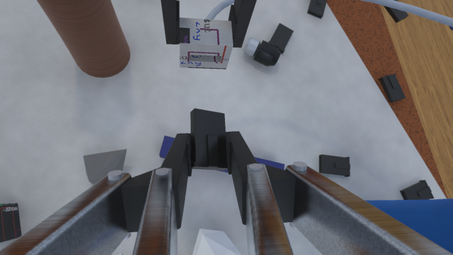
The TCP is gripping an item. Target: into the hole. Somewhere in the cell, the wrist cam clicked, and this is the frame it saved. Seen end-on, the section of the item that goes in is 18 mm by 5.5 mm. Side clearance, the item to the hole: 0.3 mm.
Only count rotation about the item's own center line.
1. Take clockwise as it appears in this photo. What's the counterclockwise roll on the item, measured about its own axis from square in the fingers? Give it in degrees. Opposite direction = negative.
-28
